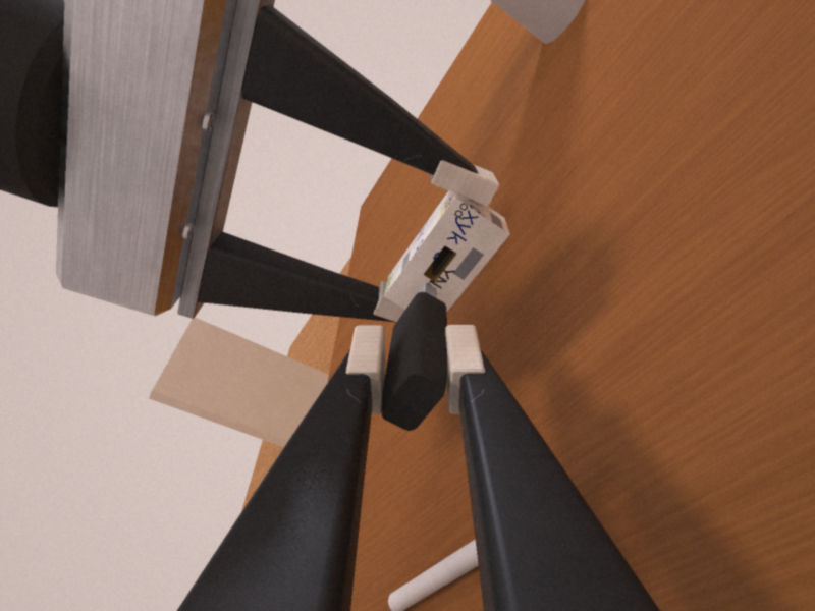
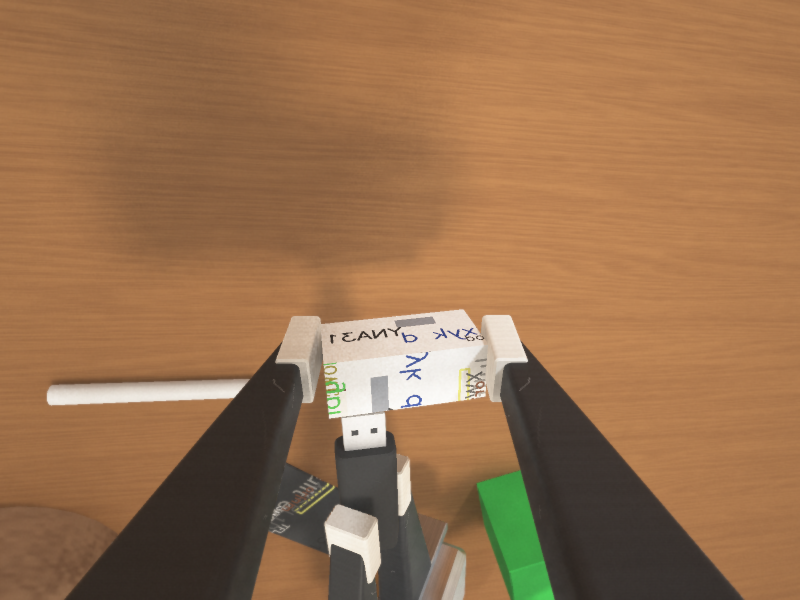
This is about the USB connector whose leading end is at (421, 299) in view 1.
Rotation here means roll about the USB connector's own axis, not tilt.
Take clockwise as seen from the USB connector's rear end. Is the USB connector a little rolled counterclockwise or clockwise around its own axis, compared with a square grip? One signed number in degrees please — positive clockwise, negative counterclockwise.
32
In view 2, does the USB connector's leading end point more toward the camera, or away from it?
toward
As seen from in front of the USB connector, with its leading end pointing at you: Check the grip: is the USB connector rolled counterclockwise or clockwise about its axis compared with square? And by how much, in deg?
counterclockwise, 32°
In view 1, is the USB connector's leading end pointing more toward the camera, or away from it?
away
